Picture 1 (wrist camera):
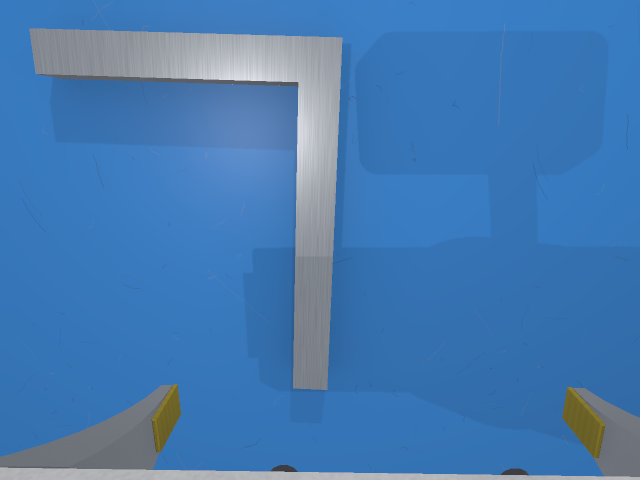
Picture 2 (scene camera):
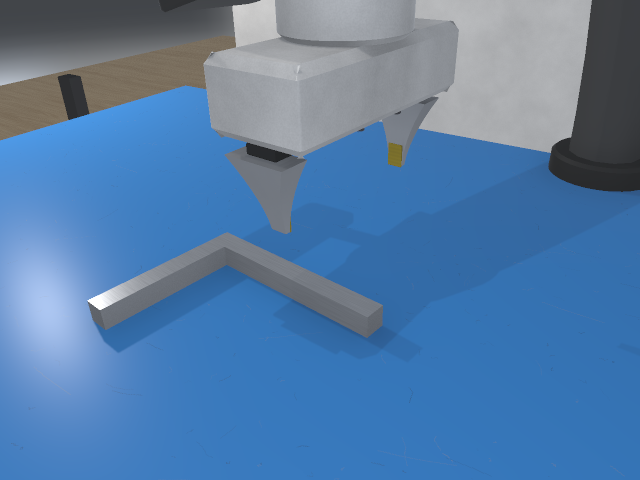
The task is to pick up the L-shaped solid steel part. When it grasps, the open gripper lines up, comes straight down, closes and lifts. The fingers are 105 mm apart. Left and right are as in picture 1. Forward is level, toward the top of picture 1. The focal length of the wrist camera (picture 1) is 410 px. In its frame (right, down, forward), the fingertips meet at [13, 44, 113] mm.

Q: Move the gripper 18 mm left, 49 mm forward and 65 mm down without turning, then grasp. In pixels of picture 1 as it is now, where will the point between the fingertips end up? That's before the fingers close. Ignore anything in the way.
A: [314, 187]

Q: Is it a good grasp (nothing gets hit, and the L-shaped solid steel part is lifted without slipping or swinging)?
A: Yes.
